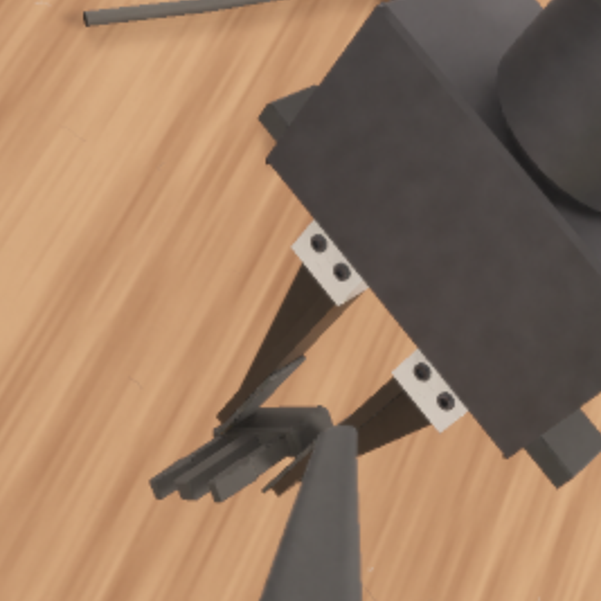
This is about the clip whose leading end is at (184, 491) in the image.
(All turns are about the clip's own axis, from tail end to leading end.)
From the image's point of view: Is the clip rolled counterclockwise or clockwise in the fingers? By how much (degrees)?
29 degrees clockwise
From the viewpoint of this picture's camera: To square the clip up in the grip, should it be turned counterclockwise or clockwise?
Counterclockwise
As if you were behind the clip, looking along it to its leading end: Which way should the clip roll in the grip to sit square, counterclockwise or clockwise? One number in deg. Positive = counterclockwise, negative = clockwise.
-29
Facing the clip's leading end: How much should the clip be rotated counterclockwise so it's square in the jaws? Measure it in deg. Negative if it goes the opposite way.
29
